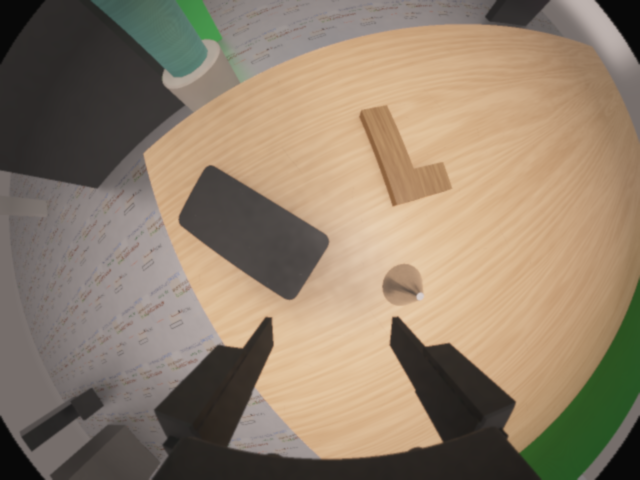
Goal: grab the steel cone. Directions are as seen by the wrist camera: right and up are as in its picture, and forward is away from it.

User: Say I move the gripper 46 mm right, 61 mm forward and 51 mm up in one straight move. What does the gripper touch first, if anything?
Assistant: The steel cone

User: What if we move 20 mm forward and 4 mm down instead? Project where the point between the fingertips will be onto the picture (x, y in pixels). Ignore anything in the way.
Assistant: [330, 326]

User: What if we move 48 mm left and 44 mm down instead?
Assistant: [268, 380]

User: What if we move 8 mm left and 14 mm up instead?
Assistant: [320, 314]

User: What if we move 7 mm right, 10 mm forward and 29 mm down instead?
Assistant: [340, 361]

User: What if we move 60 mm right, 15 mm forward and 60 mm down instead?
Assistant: [397, 382]

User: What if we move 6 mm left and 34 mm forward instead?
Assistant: [322, 317]

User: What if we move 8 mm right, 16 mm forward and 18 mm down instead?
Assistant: [340, 345]

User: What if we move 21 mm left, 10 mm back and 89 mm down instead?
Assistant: [304, 429]
